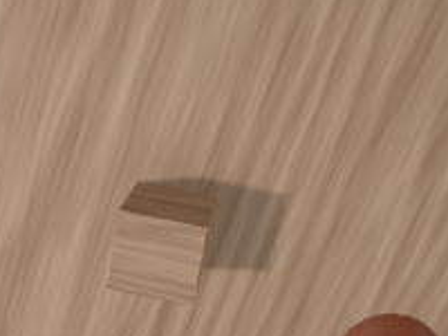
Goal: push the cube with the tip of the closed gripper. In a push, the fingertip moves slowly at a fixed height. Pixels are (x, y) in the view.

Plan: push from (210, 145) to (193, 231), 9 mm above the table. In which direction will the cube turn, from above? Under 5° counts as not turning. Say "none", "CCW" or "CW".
CW
